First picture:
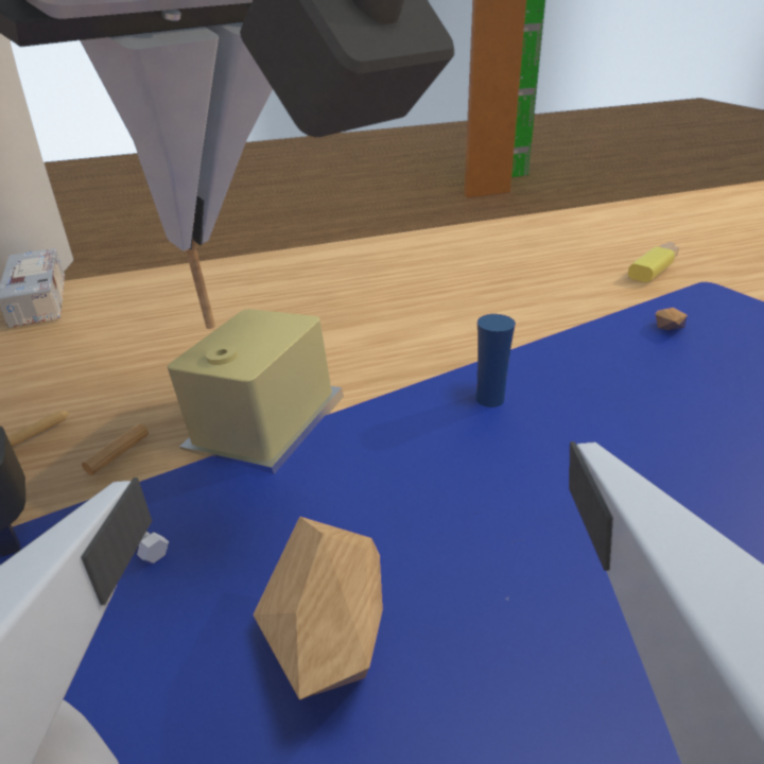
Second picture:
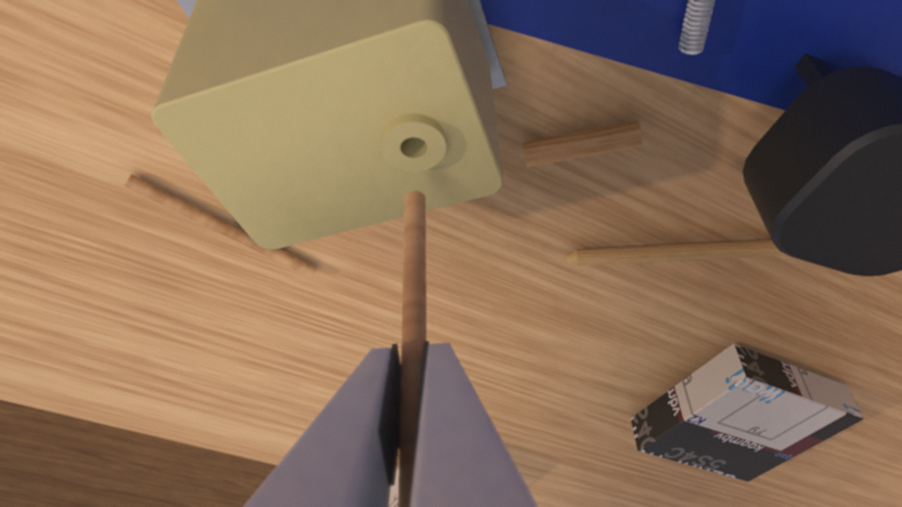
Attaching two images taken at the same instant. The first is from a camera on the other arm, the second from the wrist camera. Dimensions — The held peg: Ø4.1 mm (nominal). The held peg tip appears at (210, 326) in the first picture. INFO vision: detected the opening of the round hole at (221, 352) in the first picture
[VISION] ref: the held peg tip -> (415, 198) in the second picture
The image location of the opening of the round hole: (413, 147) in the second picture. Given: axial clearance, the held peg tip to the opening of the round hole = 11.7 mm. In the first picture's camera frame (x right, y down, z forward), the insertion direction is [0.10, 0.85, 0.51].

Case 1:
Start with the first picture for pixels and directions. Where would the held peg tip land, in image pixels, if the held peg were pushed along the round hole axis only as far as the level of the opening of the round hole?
(217, 351)
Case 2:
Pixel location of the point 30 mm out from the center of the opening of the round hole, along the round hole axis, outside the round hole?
(204, 287)
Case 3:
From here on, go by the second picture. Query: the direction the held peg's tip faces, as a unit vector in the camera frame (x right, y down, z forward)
[-0.02, -0.76, 0.65]
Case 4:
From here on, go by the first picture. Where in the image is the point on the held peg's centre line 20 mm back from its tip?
(199, 282)
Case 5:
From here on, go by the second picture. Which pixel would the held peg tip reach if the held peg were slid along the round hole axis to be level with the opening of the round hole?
(415, 157)
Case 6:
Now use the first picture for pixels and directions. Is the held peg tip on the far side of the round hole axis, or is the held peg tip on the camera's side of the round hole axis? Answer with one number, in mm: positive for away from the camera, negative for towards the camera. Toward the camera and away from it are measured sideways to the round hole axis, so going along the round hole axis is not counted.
2.1
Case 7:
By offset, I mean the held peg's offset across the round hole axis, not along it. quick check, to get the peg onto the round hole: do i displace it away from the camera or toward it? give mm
toward the camera, 2.1 mm
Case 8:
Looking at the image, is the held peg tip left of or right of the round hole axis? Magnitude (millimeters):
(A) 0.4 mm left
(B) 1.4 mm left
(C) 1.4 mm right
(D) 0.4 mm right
B
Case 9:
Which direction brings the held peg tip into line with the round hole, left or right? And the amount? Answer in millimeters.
1.4 mm right
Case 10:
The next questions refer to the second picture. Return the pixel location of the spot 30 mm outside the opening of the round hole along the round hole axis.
(413, 263)
